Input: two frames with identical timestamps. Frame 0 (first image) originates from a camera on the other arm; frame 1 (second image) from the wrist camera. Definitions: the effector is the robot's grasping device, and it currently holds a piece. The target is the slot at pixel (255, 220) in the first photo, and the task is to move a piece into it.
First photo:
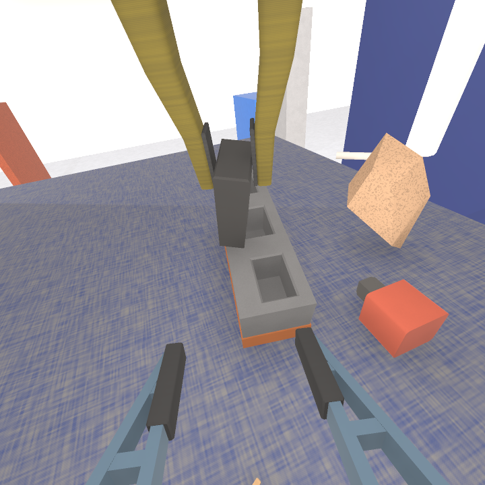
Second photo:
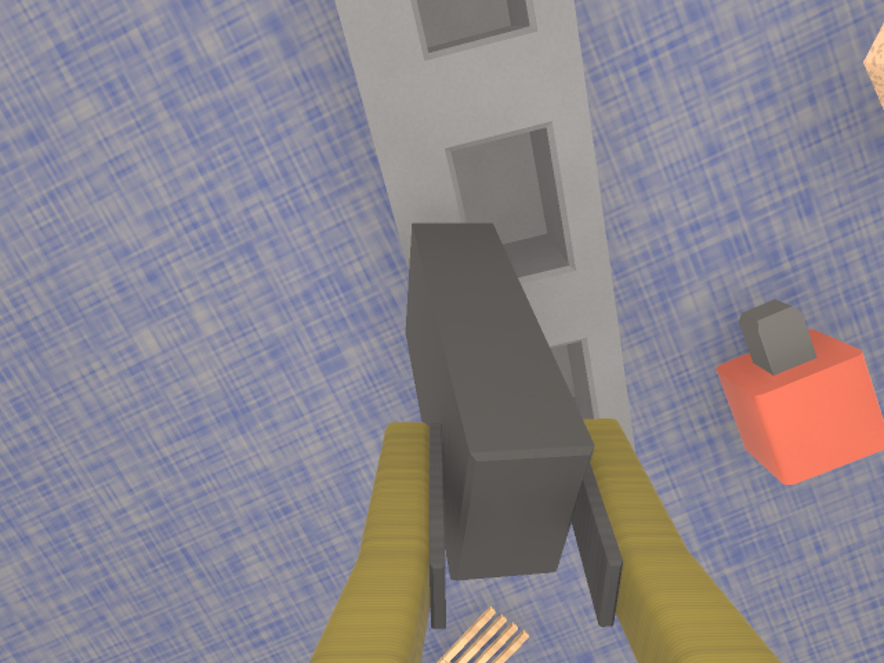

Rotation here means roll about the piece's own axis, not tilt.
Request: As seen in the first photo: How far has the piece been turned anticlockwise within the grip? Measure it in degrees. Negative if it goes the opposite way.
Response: -5
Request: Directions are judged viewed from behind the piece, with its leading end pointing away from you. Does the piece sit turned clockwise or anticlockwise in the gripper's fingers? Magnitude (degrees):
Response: 5 degrees clockwise
